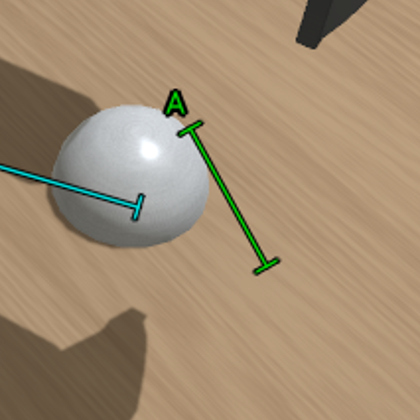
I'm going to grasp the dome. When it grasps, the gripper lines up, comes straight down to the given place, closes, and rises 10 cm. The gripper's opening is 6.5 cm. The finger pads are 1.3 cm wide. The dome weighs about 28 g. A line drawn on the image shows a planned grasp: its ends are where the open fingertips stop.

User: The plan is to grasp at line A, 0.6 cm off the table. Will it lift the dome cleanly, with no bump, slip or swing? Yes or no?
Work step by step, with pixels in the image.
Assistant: Open fingertips: (190, 128) and (266, 266)
Way in: a finger hits the dome at (172, 120).
Answer: No
